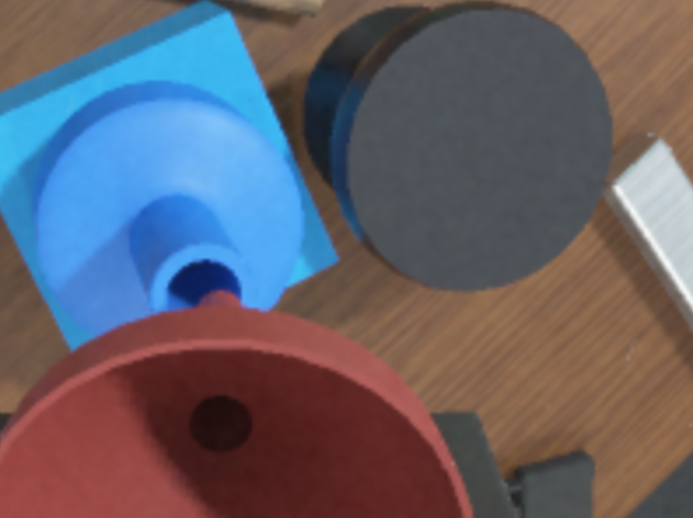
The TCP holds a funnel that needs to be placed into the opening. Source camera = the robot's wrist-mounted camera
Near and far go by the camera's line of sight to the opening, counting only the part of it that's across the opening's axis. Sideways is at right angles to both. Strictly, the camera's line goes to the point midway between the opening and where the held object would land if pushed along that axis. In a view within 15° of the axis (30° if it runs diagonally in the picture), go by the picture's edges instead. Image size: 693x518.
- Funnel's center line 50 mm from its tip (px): (220, 431)

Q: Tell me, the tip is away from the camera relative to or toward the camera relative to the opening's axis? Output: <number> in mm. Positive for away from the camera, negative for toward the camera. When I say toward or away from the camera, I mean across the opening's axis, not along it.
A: -0.7
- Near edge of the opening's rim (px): (187, 264)

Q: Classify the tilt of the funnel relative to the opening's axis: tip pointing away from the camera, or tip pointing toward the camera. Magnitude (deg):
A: Away, 7°

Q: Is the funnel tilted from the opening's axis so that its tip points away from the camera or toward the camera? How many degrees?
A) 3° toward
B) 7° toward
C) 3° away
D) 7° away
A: D
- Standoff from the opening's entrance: 11.8 mm
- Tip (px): (220, 313)
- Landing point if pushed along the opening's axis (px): (208, 289)

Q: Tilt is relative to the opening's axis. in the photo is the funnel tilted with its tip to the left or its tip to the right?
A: right

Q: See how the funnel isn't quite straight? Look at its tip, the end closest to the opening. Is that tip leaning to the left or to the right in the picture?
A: Right
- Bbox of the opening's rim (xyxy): [165, 259, 241, 331]
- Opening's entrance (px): (203, 296)
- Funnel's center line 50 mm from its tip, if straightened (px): (294, 450)
